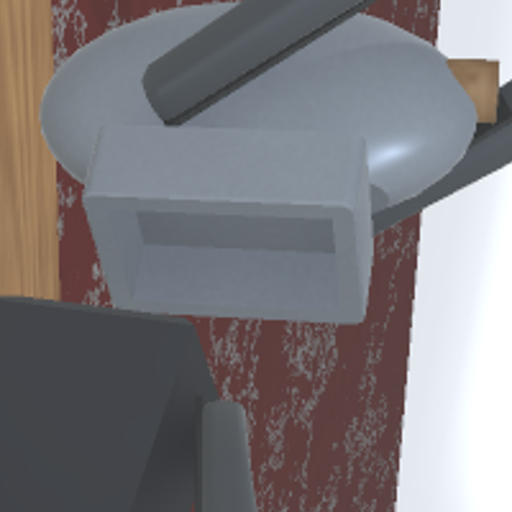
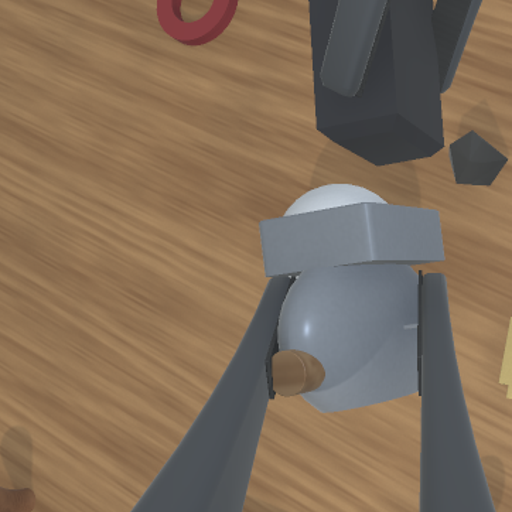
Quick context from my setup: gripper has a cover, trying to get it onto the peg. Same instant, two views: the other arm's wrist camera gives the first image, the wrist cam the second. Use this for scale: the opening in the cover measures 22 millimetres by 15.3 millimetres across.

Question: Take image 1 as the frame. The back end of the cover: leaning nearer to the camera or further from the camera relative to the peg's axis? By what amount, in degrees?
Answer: 3 degrees further
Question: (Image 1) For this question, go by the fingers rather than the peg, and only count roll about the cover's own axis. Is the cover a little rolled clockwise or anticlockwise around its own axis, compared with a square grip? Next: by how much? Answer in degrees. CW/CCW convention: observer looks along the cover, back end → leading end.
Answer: 24 degrees anticlockwise
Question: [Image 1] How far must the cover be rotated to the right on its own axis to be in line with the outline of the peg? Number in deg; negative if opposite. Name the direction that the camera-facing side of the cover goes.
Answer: -4
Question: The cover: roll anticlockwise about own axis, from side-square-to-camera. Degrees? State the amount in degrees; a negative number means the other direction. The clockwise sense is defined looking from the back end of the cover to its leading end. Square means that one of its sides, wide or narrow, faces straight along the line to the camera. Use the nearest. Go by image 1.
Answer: -13
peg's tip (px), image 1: (111, 337)
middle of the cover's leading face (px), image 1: (227, 262)
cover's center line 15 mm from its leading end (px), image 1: (248, 145)
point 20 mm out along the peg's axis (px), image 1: (171, 176)
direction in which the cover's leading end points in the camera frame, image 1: [-0.15, 0.86, -0.48]
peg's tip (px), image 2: (384, 149)
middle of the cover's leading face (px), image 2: (353, 215)
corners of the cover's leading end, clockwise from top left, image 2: (254, 221), (367, 201), (441, 210), (341, 227)
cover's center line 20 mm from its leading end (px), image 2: (368, 336)
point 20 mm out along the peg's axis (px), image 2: (392, 264)
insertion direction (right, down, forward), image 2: [-0.08, -0.99, 0.12]
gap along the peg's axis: 12.5 mm
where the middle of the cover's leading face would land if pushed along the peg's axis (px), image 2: (348, 141)
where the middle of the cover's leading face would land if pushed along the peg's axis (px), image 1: (191, 365)
